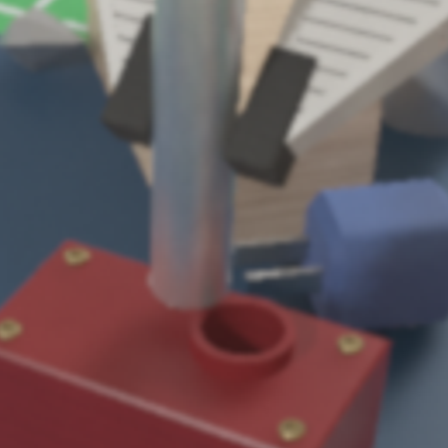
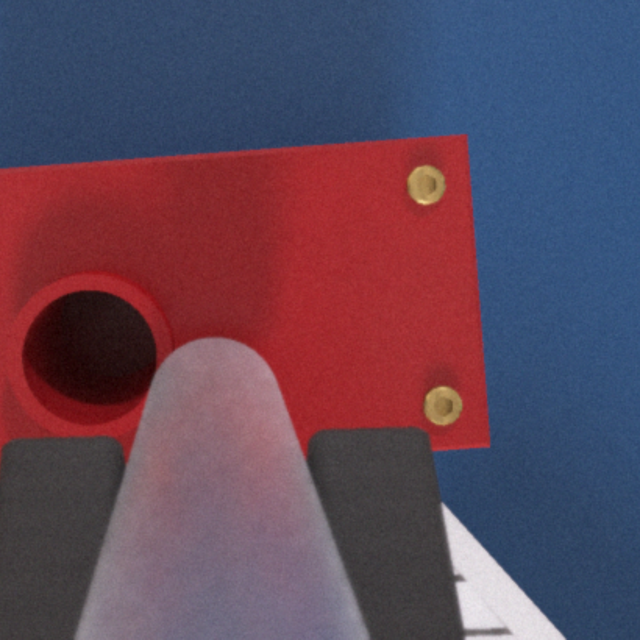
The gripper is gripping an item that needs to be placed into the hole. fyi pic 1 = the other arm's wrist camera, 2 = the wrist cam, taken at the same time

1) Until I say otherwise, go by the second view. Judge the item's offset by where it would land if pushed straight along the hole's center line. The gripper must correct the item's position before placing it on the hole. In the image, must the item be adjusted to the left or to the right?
To the left
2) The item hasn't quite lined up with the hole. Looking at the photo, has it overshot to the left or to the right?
It has overshot to the right.
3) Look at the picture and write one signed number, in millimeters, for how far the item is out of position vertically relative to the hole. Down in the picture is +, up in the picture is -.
+4.9 mm
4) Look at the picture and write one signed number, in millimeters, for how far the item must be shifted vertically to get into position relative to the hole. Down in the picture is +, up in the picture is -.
-4.9 mm
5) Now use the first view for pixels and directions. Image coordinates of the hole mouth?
[242, 328]
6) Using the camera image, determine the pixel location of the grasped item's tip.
[190, 288]
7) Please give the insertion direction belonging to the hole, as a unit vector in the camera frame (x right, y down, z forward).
[0.06, 0.74, 0.67]
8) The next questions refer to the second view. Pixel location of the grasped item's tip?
[214, 401]
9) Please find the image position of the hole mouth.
[89, 357]
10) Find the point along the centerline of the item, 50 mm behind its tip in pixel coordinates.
[219, 576]
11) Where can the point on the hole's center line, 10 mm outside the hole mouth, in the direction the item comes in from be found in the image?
[77, 374]
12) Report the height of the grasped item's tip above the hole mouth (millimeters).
0.1 mm
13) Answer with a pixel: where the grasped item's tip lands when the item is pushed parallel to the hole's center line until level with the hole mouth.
[214, 401]
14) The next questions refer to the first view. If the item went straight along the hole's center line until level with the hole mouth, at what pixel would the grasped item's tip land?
[190, 289]
